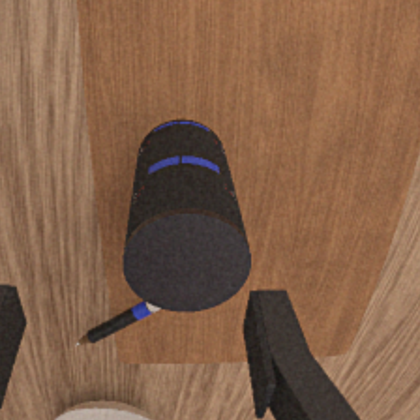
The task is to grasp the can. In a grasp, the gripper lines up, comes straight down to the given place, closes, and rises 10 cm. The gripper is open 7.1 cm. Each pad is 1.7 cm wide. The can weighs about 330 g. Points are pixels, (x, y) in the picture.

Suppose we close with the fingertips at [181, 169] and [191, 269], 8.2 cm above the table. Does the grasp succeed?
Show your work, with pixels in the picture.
Way in: clear.
The fingers overlap it by 4.0 cm from their tips.
Width at the pads: 6.5 cm
Once gripped, the pads press on it head-on.
Weight: about 330 g
Center of mass: [183, 203], 0.1 cm horizontally from the middle of where it's gripped
The pads can hold that.
Answer: Yes.
